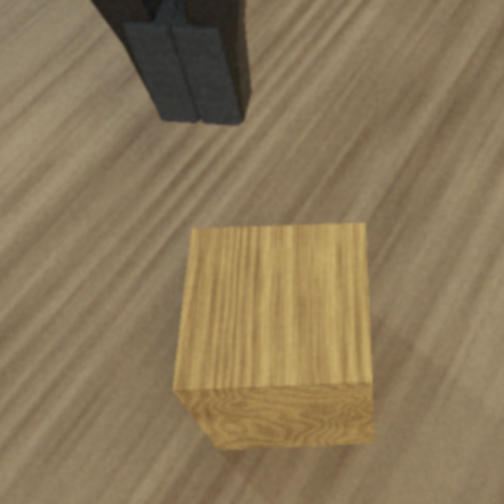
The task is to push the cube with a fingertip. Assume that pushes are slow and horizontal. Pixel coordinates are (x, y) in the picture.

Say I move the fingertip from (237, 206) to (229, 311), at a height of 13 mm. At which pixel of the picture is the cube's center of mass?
(288, 342)

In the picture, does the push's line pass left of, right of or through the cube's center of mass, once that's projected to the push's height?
Left of it

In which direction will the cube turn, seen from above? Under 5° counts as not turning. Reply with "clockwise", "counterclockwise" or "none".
counterclockwise
